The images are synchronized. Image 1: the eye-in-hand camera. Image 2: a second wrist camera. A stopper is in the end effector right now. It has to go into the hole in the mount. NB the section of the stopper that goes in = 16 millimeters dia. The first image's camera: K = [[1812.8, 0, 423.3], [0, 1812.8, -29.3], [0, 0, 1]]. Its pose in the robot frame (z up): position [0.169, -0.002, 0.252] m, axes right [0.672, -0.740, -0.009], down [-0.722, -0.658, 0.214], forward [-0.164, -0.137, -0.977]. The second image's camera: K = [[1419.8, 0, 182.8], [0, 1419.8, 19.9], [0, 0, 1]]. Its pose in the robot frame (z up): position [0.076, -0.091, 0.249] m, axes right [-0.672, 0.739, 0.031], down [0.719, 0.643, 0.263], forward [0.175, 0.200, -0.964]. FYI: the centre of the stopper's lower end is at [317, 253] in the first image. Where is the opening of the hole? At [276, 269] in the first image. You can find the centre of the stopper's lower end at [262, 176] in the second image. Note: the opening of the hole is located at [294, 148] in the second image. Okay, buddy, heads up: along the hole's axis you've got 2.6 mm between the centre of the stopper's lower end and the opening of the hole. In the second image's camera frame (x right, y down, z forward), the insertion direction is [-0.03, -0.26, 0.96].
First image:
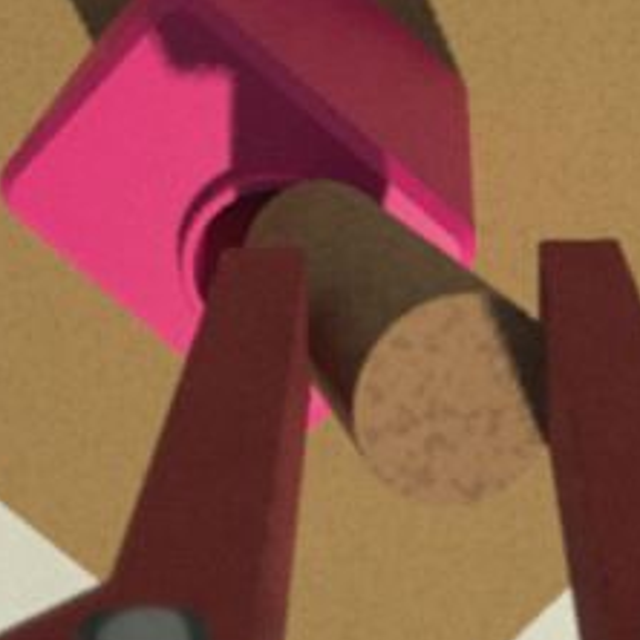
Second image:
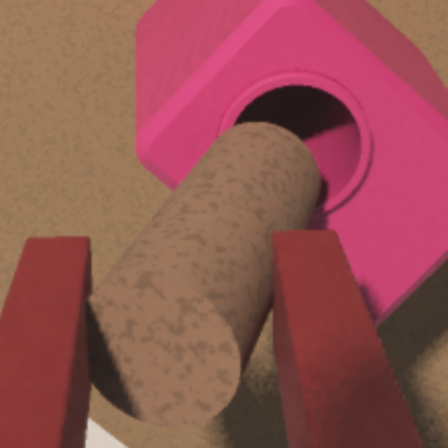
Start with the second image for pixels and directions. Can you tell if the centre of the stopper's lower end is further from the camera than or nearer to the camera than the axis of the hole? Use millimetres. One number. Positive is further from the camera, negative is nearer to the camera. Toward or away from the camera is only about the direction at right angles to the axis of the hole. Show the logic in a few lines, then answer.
The second image: tip at [262, 176], hole at [294, 148]
The first image: tip at [317, 253], hole at [276, 269]
Let g be the gap along the axis, d the offset away from the second image's camera, and s the offset to the right in the second image
s ≈ -4.8 mm
In the second image it looks 2.2 mm out along the axis: 0.36 g + 0.93 d + 0.03 s = 2.2
In the first image it looks -2.3 mm out along the axis: 0.38 g - 0.81 d + 0.44 s = -2.3
Solving: g = 2.7 mm, d = 1.5 mm
=> 1.5

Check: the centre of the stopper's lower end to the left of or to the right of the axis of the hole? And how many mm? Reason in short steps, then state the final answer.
Tip at [262, 176], hole at [294, 148]
Gap along the axis ≈ 2.6 mm
Pushed straight in, it lands at [260, 168]
Its miss has a component of 38.3 px to the left
Scale that way ≈ 8.02 px/mm
Offset = 38.3 / 8.02 = 4.8 mm
=> 4.8 mm left

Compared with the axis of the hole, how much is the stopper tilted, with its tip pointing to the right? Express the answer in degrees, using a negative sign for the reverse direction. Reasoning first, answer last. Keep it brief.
Tip at [262, 176]
30 mm back along its center line: [189, 297]
If it were straight, that would be at [287, 284]
The difference has a component of 98.2 px to the left
At about 9.65 px/mm, that's 98.2 / 9.65 = 10.2 mm
Its rear end leans asin(10.2 / 30) = 20° that way, so its tip points to the right
=> 20
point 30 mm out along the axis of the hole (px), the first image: [244, 404]
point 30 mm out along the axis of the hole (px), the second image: [325, 249]
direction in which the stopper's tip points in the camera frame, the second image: [0.30, -0.32, 0.90]
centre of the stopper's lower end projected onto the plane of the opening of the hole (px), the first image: [318, 243]

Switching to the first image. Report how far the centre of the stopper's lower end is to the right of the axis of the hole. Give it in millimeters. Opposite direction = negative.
3.6

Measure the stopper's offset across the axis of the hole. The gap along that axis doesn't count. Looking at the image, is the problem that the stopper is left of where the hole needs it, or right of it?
It's right of it.
